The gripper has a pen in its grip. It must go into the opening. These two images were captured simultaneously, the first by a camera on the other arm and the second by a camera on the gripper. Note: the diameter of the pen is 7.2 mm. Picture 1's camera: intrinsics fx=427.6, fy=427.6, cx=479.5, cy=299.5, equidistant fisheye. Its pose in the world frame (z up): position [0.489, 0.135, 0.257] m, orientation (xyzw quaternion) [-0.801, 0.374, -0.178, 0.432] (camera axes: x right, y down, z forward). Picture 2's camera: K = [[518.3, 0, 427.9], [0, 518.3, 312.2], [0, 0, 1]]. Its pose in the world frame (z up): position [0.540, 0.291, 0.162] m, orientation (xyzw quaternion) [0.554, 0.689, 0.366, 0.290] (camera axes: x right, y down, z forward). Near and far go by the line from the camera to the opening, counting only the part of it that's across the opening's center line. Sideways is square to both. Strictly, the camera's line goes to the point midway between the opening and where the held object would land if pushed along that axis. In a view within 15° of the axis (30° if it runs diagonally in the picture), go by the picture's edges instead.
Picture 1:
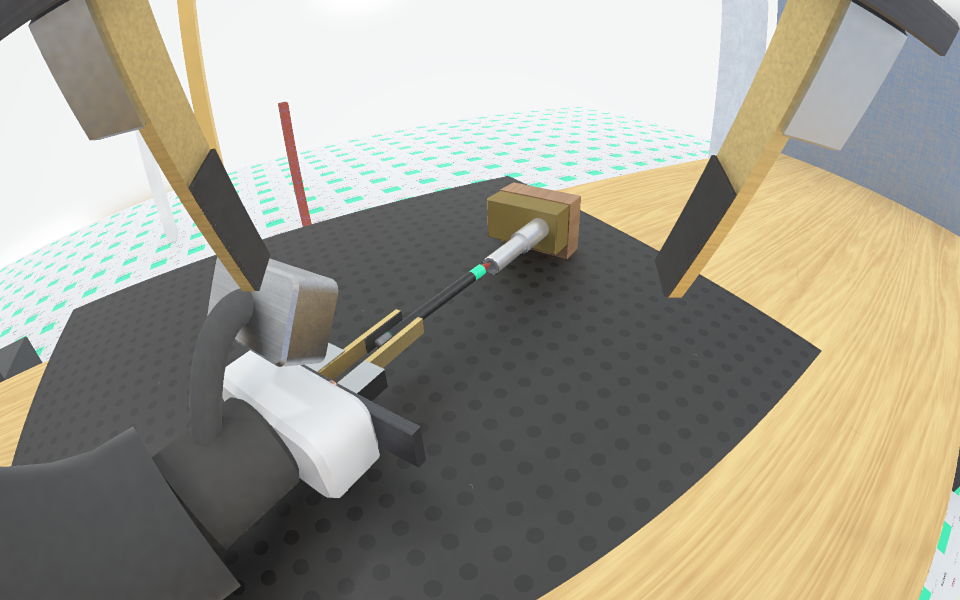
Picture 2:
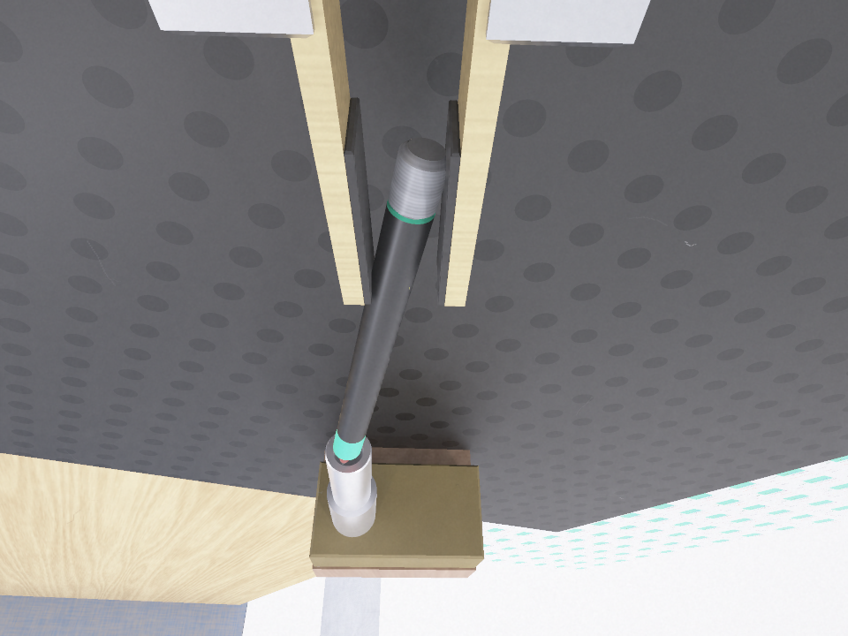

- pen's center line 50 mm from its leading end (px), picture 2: (371, 358)

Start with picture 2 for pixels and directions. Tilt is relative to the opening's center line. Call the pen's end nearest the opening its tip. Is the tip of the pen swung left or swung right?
It's swung left.

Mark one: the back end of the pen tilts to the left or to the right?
right

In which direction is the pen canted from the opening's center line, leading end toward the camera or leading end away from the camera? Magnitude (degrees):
toward, 5 degrees

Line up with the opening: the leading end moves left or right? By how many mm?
right, 1.8 mm

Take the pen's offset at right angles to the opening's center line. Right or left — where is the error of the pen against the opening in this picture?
Left
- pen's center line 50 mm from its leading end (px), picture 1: (438, 301)
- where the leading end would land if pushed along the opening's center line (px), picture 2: (343, 464)

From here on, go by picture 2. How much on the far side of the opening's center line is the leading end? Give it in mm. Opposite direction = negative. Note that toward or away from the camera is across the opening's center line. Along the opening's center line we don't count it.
-3.5

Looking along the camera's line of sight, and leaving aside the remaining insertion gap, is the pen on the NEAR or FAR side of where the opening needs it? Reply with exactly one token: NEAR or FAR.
NEAR
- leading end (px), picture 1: (491, 262)
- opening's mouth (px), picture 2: (348, 451)
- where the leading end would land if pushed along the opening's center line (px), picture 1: (492, 261)
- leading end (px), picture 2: (342, 463)
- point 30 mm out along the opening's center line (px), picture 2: (344, 406)
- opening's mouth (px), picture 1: (490, 266)
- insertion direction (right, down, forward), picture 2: [-0.10, 0.56, 0.82]
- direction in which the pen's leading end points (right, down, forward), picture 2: [-0.23, 0.63, 0.74]

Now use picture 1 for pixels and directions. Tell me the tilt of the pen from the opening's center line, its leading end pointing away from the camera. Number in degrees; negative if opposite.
-10

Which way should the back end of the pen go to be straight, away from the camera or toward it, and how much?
Toward the camera, 10 degrees.
